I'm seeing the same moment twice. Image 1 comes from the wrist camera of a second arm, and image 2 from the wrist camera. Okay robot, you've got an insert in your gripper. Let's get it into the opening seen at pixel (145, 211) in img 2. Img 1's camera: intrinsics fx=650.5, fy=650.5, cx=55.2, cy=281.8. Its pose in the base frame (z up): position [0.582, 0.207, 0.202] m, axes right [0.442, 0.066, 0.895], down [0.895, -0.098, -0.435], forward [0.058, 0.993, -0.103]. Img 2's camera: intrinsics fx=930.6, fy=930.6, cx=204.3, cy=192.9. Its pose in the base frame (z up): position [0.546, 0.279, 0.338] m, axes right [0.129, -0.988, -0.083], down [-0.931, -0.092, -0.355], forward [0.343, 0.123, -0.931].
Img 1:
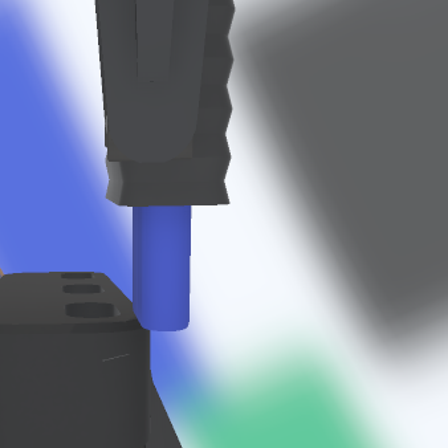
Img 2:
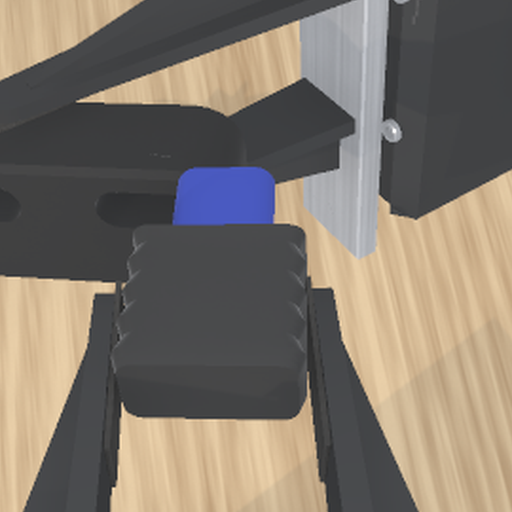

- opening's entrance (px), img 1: (91, 309)
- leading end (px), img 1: (159, 318)
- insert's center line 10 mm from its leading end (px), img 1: (159, 243)
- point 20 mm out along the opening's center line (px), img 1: (89, 178)
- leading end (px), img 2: (226, 181)
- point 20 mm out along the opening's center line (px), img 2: (119, 306)
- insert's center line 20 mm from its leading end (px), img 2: (218, 279)
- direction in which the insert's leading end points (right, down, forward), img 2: [0.08, -0.69, 0.72]
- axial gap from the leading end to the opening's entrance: 1 mm
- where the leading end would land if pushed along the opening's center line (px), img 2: (227, 178)
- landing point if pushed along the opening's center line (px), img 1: (159, 323)

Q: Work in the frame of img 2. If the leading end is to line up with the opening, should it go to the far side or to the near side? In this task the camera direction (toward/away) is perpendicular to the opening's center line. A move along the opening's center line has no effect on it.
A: far side

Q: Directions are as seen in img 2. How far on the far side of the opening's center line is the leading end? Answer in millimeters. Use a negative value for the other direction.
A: -12

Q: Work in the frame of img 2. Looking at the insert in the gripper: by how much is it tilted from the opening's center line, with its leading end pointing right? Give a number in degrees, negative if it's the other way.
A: -4.3

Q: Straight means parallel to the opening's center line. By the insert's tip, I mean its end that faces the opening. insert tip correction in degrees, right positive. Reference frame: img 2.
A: 4.3

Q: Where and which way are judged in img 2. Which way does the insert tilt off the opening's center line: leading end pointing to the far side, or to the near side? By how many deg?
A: 1.0 degrees to the far side

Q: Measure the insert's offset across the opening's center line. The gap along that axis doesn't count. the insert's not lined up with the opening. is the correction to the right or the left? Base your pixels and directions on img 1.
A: to the left

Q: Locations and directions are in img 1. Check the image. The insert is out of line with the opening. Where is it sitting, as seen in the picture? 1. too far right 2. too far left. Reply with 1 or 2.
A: 1
